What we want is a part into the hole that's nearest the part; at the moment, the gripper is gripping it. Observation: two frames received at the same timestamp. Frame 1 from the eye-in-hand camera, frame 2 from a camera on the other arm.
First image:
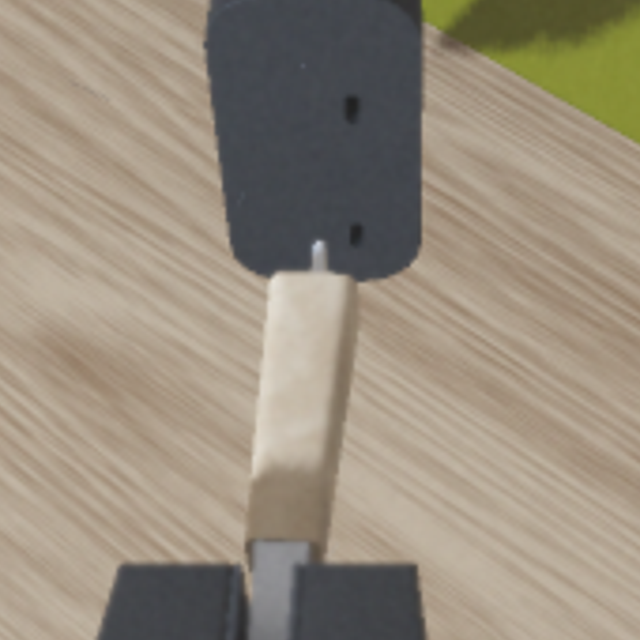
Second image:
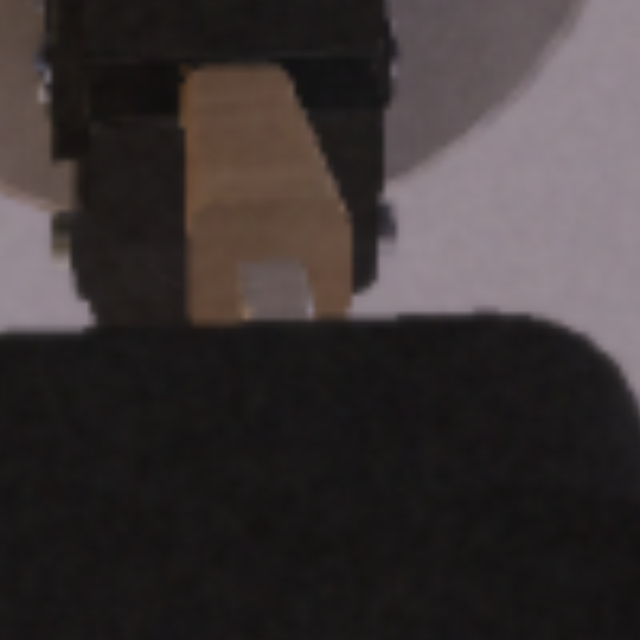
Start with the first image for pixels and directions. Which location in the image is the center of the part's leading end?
(321, 249)
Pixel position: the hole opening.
(352, 109)
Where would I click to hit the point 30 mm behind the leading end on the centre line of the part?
(288, 525)
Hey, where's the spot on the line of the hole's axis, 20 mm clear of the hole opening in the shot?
(347, 249)
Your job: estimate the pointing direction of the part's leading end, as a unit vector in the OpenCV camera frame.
[0.03, -0.70, 0.71]
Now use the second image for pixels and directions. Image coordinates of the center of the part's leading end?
(279, 315)
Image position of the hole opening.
(286, 467)
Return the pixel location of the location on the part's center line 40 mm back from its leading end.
(229, 80)
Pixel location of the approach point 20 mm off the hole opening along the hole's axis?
(261, 281)
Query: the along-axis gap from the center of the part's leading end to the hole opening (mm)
20.9 mm
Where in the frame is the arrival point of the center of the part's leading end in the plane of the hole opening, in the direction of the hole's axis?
(307, 512)
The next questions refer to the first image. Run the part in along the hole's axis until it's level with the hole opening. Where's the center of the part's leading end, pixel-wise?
(329, 103)
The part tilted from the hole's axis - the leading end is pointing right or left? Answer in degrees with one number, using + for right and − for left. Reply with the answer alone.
3
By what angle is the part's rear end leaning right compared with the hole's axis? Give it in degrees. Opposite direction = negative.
-3
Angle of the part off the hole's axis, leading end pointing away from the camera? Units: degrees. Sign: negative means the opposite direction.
-1
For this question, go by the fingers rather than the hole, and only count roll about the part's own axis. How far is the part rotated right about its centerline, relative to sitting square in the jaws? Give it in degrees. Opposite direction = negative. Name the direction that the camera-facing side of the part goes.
0
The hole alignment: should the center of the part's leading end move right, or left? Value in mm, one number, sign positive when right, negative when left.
2.6
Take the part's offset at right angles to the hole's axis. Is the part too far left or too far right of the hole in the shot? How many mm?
Left, 2.6 mm
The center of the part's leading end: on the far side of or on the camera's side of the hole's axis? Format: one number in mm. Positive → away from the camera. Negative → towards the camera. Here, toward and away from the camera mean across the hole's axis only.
-0.8
